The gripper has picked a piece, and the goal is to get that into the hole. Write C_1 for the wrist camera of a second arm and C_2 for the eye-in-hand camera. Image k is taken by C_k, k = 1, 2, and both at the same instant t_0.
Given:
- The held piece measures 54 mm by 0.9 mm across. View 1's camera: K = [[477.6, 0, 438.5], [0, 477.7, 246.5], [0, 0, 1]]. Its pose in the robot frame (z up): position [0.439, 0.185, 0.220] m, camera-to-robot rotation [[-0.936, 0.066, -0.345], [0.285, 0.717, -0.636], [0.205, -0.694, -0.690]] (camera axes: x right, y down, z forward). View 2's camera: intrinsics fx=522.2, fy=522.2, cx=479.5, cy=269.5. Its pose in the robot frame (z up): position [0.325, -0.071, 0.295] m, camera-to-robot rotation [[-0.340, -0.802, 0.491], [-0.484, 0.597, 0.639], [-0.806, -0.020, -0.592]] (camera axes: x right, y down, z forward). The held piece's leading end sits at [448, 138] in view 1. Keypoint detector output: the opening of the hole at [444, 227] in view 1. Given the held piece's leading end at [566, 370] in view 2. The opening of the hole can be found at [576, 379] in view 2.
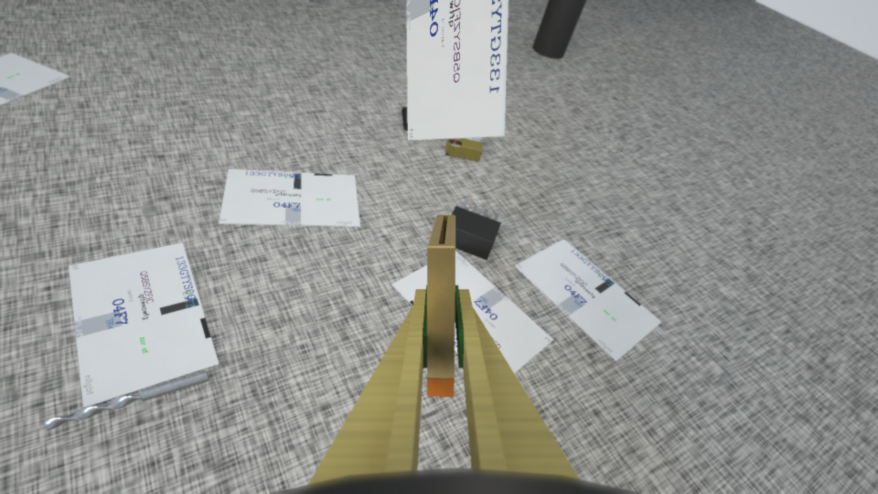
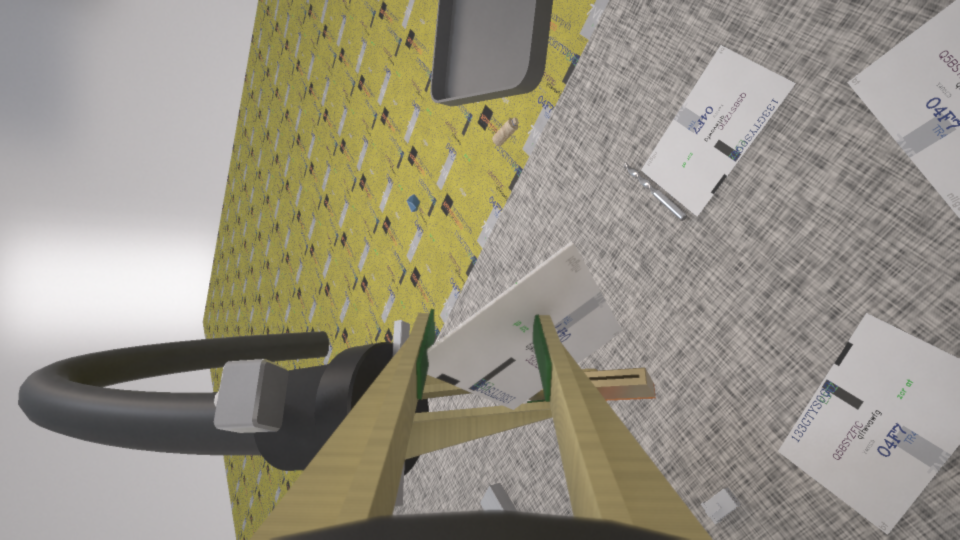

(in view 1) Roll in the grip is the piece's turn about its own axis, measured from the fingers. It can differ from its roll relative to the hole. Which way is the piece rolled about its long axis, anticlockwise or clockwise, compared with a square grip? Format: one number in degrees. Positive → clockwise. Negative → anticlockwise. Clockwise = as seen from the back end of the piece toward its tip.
-32

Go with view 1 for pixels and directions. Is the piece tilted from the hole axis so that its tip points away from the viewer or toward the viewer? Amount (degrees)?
0 degrees

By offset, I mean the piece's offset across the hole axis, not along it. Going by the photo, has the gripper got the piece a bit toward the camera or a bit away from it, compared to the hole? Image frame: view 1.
A bit away from the camera, 2.2 mm.

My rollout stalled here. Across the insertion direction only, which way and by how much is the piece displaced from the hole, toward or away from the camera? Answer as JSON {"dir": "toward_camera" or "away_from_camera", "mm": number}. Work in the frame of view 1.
{"dir": "away_from_camera", "mm": 2.2}

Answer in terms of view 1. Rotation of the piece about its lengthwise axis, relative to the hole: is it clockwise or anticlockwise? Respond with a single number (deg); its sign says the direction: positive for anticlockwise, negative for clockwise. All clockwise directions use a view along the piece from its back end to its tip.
+32

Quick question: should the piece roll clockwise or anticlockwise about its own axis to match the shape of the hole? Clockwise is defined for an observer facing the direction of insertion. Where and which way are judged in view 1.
clockwise

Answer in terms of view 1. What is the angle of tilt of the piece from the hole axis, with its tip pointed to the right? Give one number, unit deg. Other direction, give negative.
0
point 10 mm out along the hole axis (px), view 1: [444, 195]
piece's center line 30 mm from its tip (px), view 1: [449, 33]
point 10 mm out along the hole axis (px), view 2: [570, 375]
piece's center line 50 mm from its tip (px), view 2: [529, 339]
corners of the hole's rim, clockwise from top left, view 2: [519, 381], [637, 374], [637, 377], [519, 384]
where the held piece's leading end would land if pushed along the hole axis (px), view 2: [581, 382]
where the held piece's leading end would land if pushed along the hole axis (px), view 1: [447, 226]

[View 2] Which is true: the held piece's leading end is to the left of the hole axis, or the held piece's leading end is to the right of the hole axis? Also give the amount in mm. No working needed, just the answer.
right, 2.2 mm

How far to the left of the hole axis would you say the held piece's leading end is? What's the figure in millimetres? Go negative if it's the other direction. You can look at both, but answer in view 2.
-2.2
